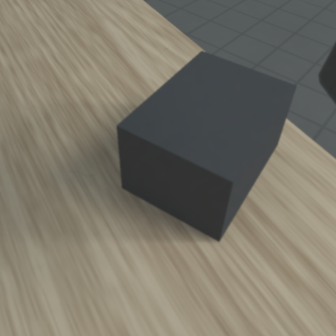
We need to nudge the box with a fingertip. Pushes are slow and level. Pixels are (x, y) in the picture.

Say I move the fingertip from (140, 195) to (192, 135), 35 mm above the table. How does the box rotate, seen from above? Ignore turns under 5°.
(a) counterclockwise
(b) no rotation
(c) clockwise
b
